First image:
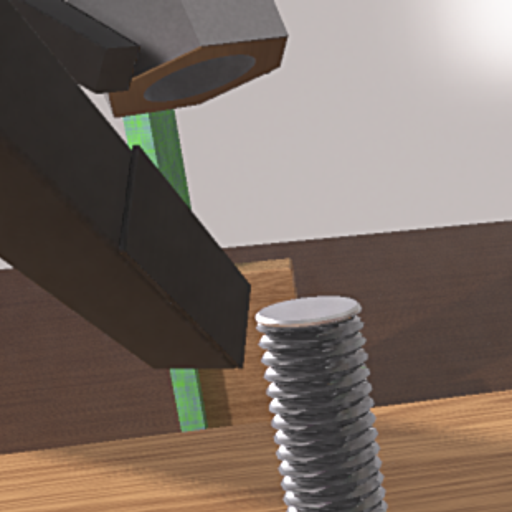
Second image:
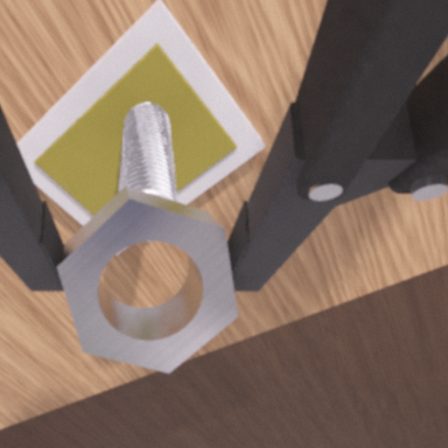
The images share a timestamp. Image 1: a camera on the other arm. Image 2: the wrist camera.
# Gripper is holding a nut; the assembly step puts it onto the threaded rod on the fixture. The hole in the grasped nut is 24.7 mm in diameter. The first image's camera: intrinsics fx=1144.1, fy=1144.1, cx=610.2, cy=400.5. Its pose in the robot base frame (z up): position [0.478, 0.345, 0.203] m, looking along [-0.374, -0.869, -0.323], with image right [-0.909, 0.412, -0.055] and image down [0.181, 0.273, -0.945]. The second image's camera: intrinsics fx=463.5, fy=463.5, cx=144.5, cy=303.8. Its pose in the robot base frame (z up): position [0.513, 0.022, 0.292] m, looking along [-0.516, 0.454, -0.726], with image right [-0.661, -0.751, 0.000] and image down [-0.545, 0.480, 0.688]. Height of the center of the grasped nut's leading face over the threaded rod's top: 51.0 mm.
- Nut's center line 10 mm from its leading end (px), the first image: (181, 34)
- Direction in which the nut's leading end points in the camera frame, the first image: [0.37, 0.92, 0.12]
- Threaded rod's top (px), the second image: (147, 218)
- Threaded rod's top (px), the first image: (307, 308)
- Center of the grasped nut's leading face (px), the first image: (200, 78)
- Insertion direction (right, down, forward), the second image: [0.00, -0.69, 0.73]
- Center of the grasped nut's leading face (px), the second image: (144, 266)
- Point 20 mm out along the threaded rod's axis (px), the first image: (295, 220)

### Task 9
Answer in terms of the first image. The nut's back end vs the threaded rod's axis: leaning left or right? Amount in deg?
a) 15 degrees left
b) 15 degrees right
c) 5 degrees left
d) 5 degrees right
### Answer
a

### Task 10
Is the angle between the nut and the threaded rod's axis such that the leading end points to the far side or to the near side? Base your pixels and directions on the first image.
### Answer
Near side

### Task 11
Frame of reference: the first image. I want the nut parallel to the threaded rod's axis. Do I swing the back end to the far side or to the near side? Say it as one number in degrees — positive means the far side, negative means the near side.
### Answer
-16
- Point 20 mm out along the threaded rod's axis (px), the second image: (147, 250)
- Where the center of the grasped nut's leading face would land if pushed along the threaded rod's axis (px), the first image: (238, 307)
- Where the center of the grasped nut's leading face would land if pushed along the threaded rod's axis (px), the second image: (144, 175)

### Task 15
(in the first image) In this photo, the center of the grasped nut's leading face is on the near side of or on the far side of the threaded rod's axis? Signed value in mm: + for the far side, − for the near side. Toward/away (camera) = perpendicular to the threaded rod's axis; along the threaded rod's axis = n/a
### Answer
8.9

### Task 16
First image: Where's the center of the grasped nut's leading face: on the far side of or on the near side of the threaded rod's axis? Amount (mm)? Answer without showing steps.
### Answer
Far side, 8.9 mm
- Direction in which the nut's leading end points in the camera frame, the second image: [-0.08, -0.38, 0.92]

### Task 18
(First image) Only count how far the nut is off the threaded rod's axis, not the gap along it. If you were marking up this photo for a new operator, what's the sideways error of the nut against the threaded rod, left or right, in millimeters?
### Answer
Left, 15.2 mm

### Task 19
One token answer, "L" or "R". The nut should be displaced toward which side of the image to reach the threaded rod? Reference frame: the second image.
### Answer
R
